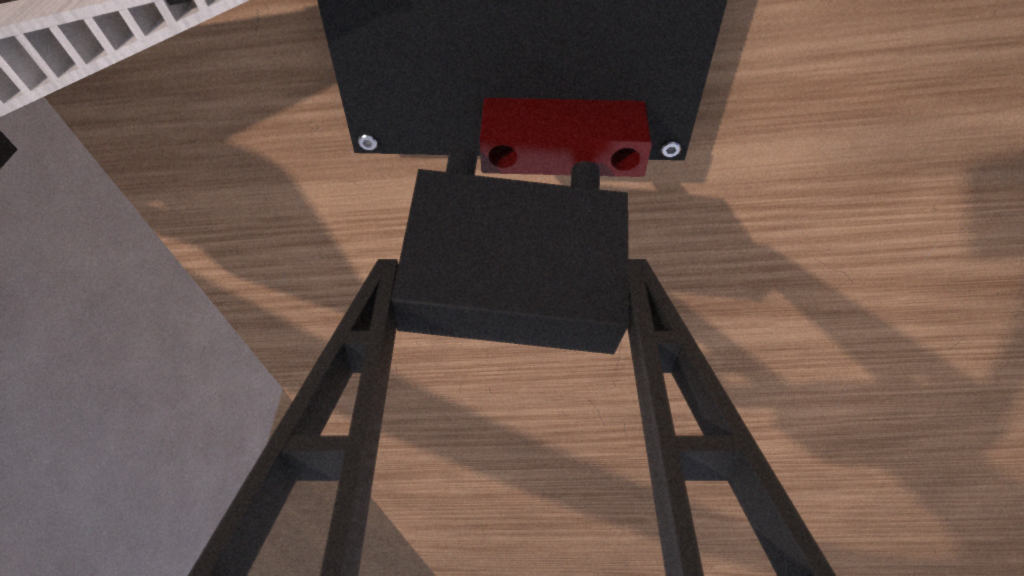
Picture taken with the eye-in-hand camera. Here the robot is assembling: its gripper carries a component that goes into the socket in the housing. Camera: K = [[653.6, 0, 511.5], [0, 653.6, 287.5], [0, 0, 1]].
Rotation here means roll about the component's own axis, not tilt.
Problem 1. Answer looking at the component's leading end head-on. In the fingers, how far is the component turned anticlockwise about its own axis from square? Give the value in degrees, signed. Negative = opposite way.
4
